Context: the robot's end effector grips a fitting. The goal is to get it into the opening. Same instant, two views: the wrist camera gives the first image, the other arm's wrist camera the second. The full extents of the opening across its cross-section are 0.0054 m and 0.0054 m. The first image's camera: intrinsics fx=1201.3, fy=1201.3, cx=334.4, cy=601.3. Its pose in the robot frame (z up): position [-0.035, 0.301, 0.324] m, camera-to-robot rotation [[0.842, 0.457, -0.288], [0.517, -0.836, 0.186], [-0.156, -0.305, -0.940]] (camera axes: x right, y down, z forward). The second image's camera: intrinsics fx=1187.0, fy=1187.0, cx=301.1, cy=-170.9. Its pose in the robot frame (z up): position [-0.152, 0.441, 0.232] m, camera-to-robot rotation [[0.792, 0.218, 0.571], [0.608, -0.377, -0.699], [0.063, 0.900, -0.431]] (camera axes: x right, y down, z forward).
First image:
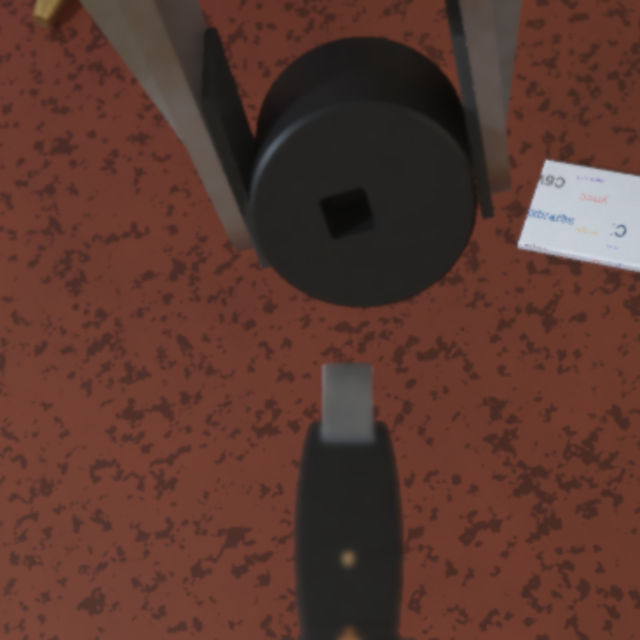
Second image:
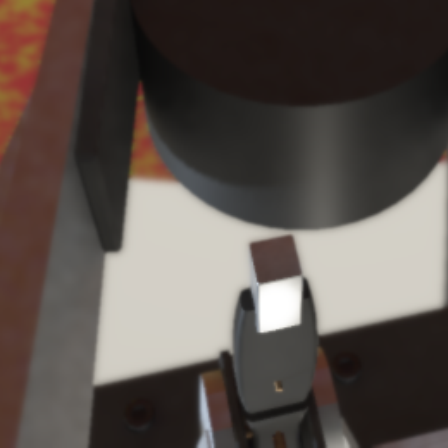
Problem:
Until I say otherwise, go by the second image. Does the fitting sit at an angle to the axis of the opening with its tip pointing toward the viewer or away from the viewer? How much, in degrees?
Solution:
toward, 1°

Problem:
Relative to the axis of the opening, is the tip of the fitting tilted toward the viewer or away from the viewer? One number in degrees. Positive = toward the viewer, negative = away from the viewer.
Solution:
1

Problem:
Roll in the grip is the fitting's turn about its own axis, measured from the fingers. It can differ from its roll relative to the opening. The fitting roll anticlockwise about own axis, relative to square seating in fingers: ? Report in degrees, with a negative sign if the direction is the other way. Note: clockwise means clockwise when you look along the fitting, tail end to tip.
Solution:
0

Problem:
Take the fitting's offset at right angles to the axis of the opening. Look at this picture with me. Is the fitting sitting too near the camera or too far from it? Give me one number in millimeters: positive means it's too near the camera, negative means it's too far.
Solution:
-1 mm

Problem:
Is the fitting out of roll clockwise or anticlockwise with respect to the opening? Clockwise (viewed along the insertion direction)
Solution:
clockwise

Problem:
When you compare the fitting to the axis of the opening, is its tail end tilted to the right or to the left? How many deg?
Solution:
left, 1°

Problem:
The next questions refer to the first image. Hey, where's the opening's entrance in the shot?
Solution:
[347, 213]

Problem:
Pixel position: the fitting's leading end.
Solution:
[347, 381]

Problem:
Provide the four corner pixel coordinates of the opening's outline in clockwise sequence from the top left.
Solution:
[317, 199], [364, 186], [377, 228], [332, 240]

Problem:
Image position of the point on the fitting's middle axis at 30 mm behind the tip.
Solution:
[349, 617]

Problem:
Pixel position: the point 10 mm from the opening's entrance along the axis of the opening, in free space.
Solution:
[348, 263]

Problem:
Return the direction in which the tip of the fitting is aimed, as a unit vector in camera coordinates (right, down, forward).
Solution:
[0.00, -0.76, 0.64]

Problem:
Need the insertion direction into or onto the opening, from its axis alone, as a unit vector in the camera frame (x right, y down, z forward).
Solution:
[0.00, -0.75, 0.66]

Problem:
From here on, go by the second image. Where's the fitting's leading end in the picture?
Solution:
[275, 258]

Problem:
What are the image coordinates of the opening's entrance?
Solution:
[279, 96]

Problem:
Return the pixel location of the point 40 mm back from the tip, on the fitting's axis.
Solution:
[274, 420]

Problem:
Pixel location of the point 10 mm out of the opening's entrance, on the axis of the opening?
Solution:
[280, 165]

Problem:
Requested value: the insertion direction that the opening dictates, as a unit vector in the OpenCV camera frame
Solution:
[0.01, -0.75, -0.66]

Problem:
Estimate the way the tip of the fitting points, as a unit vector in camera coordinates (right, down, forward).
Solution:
[0.02, -0.74, -0.68]

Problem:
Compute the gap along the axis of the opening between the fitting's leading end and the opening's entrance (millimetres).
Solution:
28 mm

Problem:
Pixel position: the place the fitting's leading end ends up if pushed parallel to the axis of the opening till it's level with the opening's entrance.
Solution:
[272, 83]

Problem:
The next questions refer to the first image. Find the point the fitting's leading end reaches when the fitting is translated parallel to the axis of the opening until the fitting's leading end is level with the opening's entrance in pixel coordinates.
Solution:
[345, 225]

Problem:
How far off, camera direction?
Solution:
1 mm too far from the camera.

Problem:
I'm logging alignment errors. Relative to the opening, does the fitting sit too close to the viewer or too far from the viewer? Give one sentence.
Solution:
It sits too far from the viewer.
